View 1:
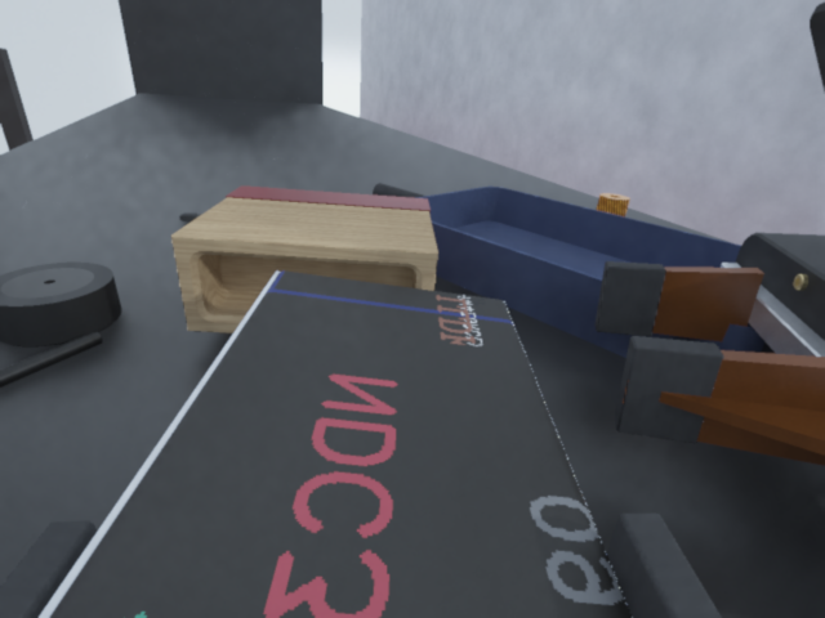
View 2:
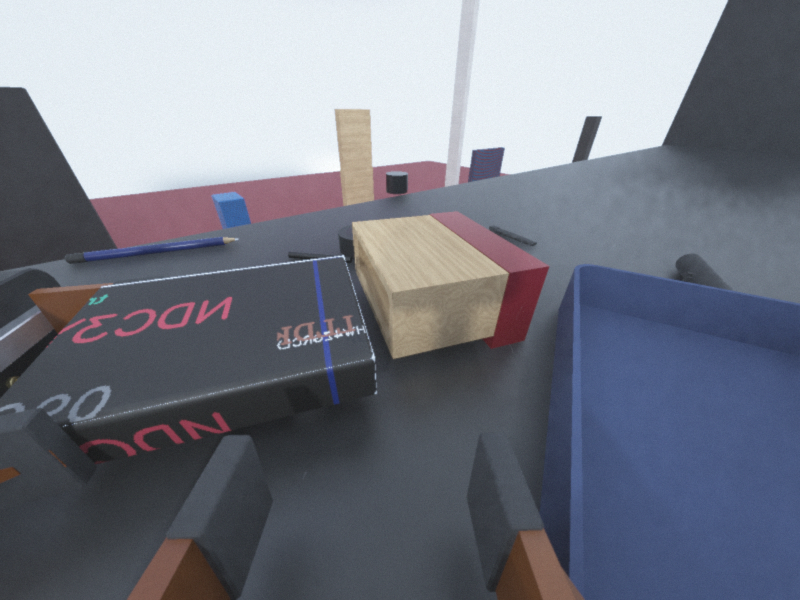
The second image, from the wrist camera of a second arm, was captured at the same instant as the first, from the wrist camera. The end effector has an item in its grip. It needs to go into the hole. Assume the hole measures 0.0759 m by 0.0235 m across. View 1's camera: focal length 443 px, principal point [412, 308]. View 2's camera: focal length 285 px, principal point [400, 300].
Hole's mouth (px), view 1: [308, 293]
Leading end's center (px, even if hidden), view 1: [390, 314]
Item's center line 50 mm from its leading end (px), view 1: [380, 417]
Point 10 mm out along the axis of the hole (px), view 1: [302, 306]
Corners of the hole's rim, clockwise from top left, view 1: [193, 255], [417, 269], [412, 328], [203, 316]
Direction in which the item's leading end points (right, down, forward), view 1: [0.00, -0.47, 0.88]
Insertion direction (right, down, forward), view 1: [-0.03, -0.46, 0.89]
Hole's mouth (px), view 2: [368, 279]
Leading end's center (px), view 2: [357, 313]
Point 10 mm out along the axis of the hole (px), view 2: [350, 282]
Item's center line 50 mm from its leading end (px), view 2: [239, 335]
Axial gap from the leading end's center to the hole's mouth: 12.1 mm
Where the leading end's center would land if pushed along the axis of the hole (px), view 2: [383, 309]
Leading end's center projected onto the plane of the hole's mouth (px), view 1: [390, 298]

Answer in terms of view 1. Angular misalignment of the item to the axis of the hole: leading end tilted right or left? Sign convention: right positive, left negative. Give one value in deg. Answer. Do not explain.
+1.2

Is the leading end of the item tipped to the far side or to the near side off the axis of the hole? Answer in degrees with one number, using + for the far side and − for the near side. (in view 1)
-1.2

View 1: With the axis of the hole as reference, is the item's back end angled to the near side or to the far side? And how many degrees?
Far side, 1.2 degrees

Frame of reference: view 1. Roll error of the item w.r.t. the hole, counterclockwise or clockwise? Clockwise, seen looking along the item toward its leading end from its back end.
Clockwise

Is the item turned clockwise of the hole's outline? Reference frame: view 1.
Yes.

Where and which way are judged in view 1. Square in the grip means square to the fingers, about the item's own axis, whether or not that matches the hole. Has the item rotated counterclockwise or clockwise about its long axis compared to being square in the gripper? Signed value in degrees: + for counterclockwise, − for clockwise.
-7.7

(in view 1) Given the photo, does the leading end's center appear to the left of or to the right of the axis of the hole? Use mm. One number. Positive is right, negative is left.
+28.8

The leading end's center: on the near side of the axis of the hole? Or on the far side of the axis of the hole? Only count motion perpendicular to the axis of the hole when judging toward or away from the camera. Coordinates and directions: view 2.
Near side

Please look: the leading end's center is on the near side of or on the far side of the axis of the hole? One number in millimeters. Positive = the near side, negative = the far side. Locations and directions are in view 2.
+24.5
